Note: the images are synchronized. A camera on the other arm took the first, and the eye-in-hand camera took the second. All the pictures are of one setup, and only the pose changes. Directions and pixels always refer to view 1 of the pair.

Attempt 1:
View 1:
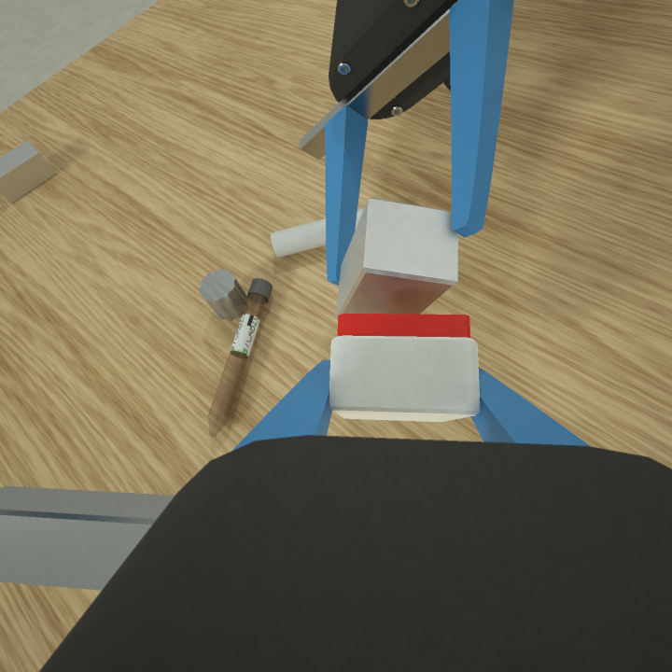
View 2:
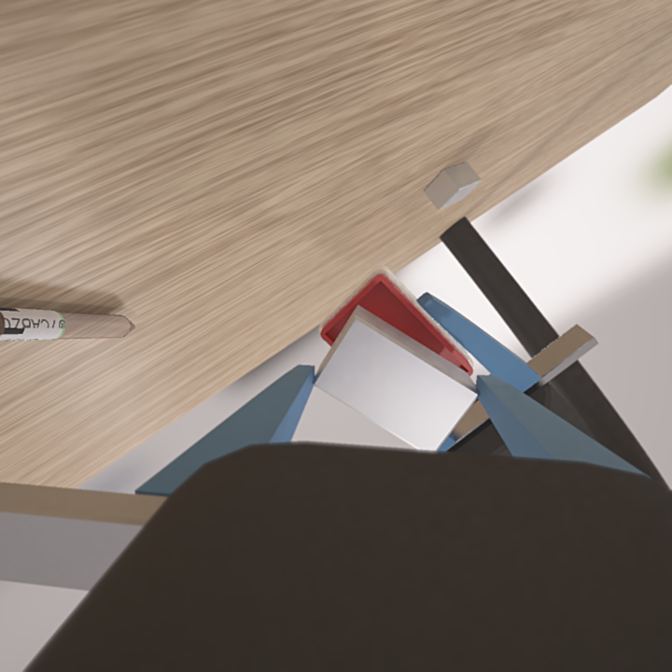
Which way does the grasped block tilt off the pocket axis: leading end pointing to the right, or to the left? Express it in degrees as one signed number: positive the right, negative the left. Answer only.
-3
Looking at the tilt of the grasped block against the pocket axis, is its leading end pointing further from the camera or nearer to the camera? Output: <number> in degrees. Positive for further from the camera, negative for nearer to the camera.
-3
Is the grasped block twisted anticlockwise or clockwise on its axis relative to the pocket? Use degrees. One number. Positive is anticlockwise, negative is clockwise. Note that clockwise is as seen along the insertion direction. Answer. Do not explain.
+14
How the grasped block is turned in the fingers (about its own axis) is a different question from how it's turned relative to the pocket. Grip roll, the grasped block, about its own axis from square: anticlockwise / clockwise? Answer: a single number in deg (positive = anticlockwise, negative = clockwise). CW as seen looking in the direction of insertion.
-30
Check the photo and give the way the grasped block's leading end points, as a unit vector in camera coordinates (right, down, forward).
[-0.09, 0.96, -0.26]

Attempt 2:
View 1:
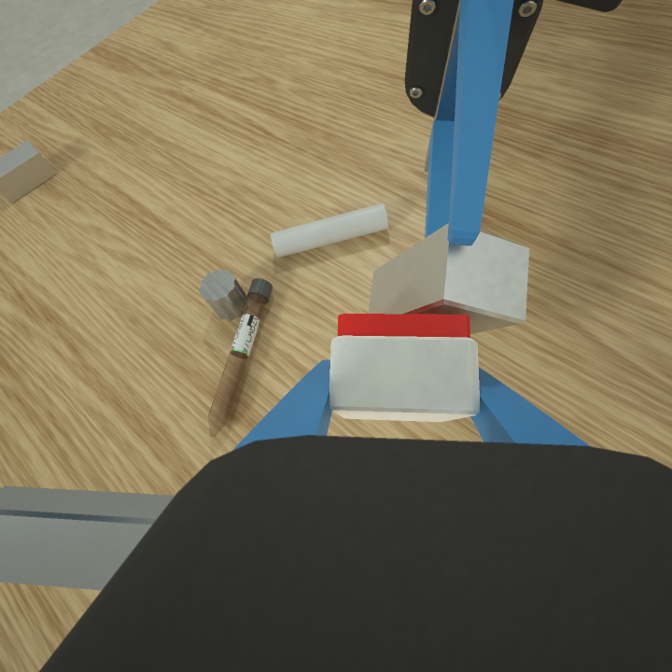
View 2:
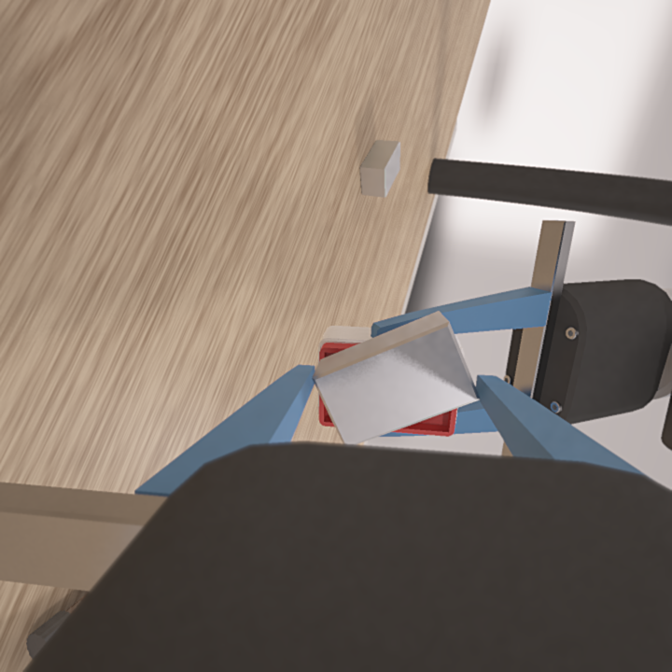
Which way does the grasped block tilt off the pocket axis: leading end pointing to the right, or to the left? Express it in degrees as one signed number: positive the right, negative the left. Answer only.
-6
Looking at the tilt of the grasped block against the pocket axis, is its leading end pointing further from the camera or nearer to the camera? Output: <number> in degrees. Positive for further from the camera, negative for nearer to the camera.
+1
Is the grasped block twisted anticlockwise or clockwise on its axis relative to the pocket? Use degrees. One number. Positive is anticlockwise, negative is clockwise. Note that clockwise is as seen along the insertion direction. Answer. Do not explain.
+26
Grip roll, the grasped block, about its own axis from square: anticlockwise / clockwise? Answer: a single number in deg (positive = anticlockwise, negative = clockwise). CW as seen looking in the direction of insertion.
+26
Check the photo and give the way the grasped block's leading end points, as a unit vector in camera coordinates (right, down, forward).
[-0.14, 0.97, -0.18]

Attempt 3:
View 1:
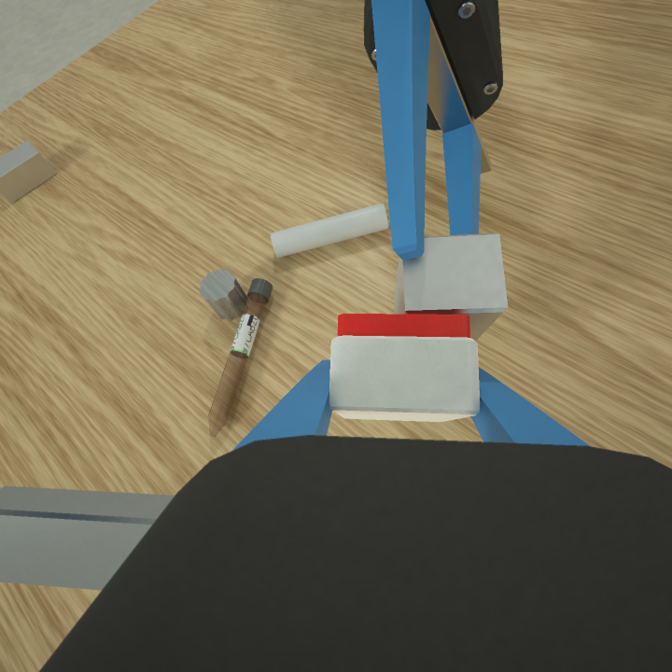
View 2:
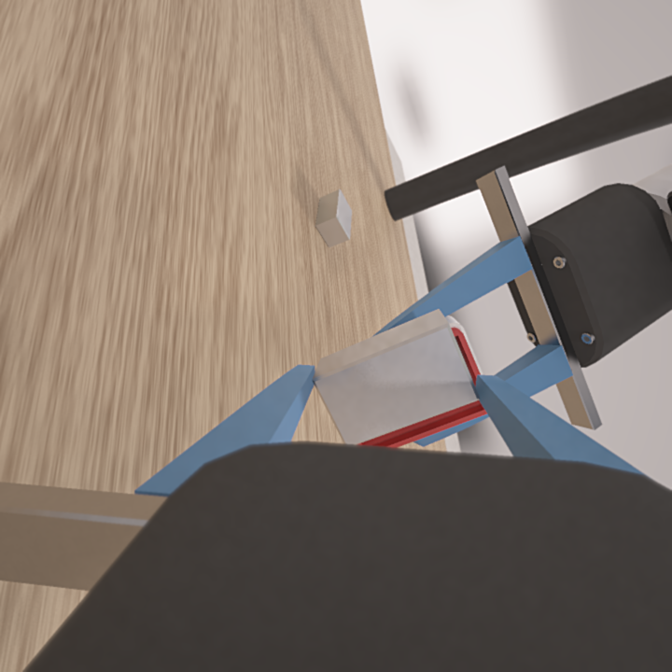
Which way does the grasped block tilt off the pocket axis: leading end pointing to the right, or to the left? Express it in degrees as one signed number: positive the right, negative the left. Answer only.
+2
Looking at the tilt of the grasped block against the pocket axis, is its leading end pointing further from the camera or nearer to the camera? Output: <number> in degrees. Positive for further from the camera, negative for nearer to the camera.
-1
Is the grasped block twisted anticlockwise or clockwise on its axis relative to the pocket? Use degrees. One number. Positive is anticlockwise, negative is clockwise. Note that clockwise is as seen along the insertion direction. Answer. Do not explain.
0
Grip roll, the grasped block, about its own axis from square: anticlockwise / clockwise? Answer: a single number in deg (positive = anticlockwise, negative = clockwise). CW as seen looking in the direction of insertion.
+27
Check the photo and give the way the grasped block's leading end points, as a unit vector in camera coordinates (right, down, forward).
[0.00, 0.97, -0.25]

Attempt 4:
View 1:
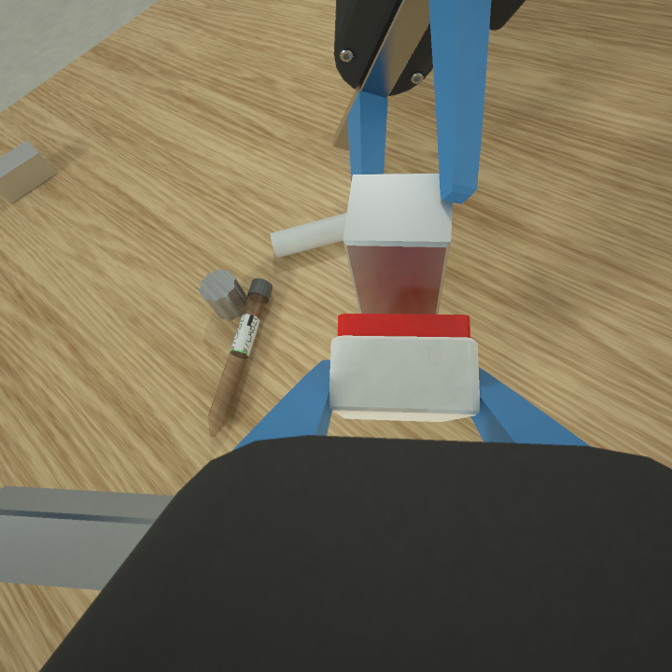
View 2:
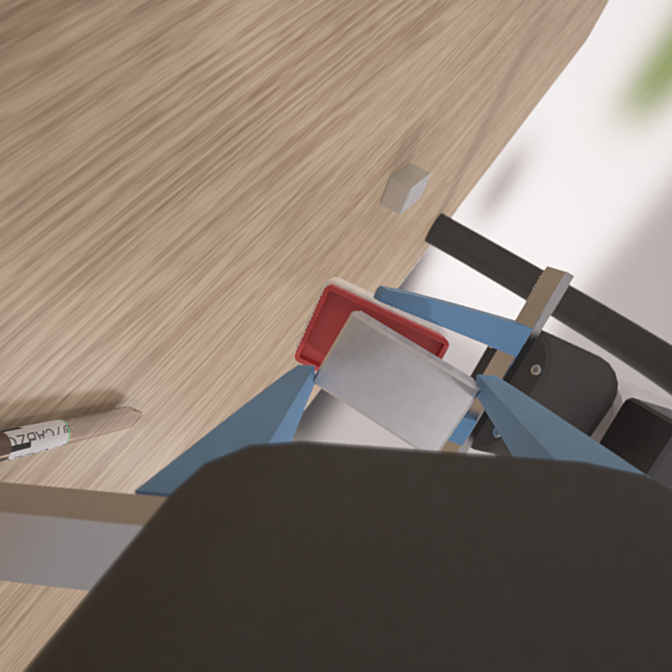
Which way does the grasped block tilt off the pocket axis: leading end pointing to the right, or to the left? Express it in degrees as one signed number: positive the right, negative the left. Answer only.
-4
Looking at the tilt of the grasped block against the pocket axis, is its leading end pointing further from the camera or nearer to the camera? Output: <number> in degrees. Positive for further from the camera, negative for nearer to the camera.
-9
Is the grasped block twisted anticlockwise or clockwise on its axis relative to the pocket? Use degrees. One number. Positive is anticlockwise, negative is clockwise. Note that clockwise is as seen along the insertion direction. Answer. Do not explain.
-5
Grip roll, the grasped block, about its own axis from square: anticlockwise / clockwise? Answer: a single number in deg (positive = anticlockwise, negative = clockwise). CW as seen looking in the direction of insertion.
-28
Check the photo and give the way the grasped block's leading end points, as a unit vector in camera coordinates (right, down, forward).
[-0.14, 0.93, -0.35]
